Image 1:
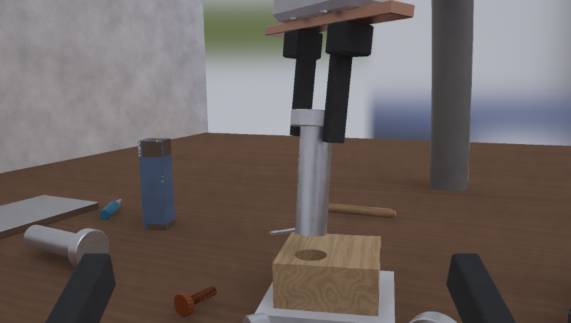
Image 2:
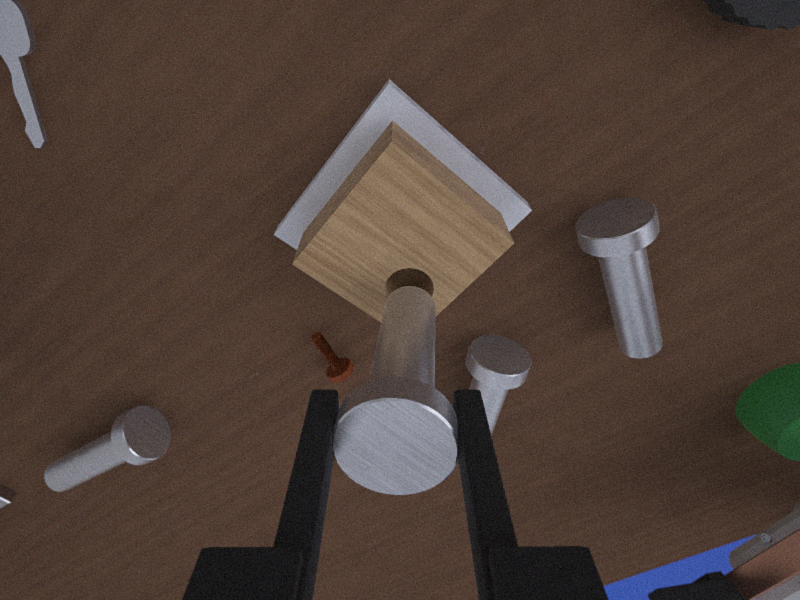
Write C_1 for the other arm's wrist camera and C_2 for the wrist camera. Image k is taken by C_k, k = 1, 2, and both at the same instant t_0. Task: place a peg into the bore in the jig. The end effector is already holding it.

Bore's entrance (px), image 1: x=310, y=254
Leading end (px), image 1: x=310, y=233
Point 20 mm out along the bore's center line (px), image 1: x=310, y=222
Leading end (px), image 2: x=410, y=308
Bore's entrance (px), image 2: x=409, y=289
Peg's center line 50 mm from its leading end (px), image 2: x=400, y=393
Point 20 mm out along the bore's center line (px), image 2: x=410, y=319
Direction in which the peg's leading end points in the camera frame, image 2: [0.07, -0.45, 0.89]
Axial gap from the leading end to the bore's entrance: 13.3 mm
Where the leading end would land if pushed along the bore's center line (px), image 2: x=409, y=289
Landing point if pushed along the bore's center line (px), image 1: x=310, y=254
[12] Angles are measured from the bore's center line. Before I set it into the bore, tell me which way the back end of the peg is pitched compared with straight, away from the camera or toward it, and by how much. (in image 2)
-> Toward the camera by 7°
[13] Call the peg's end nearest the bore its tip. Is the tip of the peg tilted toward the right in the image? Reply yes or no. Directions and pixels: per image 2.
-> yes
